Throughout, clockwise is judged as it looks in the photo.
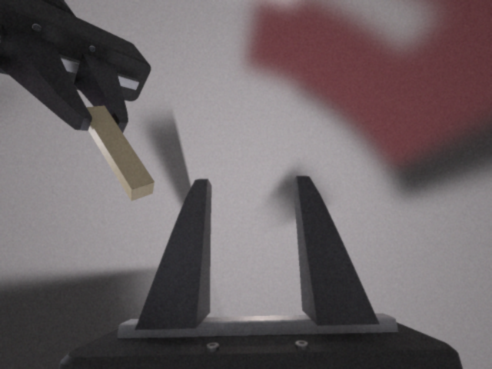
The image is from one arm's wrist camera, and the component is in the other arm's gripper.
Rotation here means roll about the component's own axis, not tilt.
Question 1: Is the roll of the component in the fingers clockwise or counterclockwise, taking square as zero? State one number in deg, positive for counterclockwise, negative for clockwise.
20
